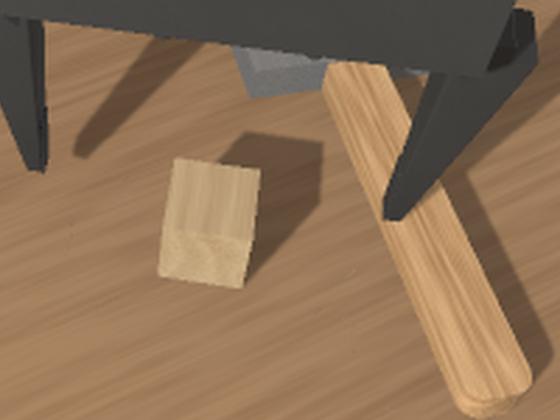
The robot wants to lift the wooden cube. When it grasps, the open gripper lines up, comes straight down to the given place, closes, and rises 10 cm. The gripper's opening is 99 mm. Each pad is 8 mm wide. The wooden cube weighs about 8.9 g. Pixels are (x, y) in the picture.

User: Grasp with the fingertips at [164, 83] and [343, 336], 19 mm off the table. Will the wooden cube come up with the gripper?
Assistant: No.
